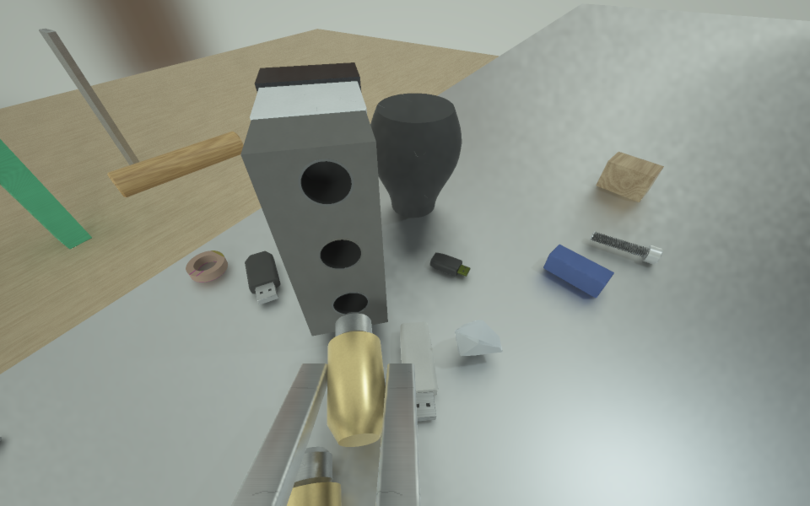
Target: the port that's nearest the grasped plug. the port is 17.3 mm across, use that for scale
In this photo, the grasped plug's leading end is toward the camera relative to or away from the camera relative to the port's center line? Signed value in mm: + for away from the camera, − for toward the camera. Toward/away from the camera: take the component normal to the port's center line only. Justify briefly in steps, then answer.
Tip at (353, 319), port at (350, 303)
Gap along the axis ≈ 9.9 mm
Pushed straight in, it lands at (351, 302)
Its miss has a component of 0.9 px toward the camera
Scale that way ≈ 1.2 px/mm
Offset = 0.9 / 1.2 = 0.8 mm
Answer: -0.8
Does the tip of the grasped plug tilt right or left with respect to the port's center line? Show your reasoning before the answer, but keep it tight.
Tip at (353, 319)
50 mm back along its center line: (358, 432)
If it were straight, that would be at (366, 429)
The difference has a component of 8.0 px left
At about 2.72 px/mm, that's 8.0 / 2.72 = 2.9 mm
Its rear end leans asin(2.9 / 50) = 3° that way, so its tip points right
Answer: Right
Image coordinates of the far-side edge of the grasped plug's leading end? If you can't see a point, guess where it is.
(354, 325)
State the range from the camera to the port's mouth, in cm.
16.6 cm
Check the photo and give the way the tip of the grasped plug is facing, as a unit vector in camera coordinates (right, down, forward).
[-0.15, -0.71, 0.69]
